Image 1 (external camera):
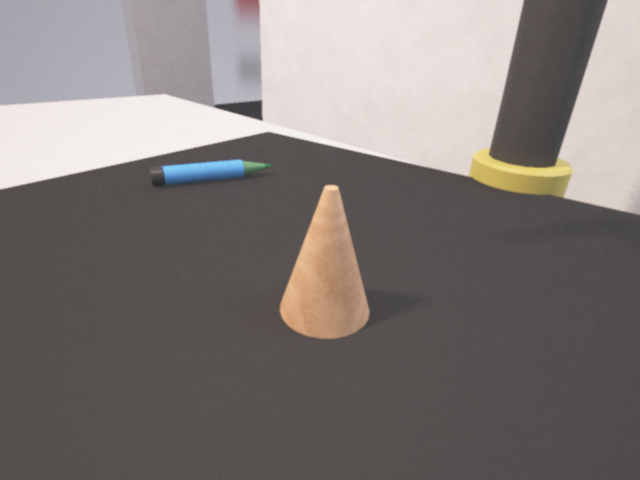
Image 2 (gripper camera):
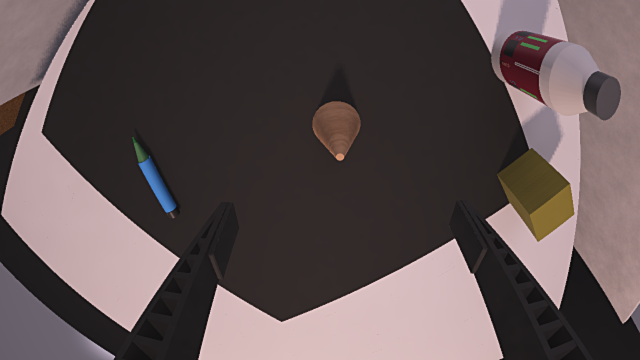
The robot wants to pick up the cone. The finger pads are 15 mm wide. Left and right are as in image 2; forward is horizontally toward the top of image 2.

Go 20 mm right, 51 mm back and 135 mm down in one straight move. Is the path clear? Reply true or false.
true
